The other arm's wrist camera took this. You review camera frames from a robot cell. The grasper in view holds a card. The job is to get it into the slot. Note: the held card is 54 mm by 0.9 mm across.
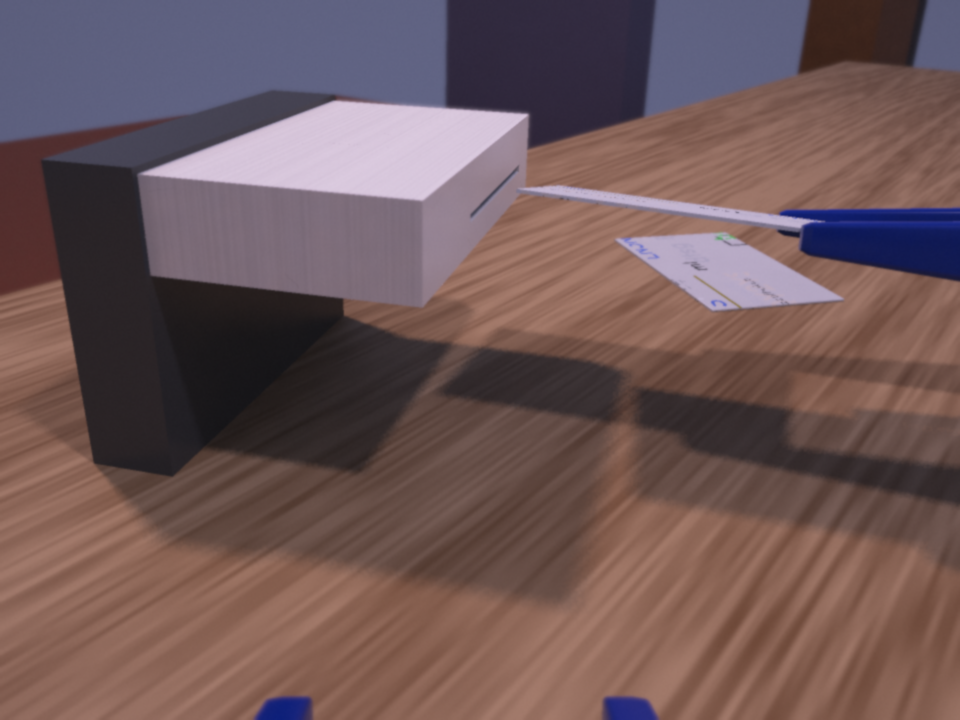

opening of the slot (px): (497, 190)
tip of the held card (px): (539, 188)
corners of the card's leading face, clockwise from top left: (517, 188), (557, 185), (556, 188), (516, 192)
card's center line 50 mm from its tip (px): (739, 216)
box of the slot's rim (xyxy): [470, 164, 519, 222]
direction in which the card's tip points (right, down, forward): [-0.96, -0.18, 0.22]
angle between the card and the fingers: 4°
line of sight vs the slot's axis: 78°
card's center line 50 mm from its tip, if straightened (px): (741, 206)

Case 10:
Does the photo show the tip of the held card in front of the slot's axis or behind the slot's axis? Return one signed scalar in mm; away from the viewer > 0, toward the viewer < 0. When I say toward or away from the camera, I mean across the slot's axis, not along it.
-0.9

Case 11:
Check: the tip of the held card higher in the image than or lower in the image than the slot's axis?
higher

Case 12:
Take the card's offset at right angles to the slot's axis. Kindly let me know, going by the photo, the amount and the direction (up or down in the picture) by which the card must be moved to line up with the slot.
Down, 1.4 mm

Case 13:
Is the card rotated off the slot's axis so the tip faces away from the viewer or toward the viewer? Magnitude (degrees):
away, 1°

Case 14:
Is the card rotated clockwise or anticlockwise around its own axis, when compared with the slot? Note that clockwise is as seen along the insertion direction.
clockwise

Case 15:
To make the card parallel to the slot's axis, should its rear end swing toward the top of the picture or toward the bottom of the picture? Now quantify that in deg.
up, 3°
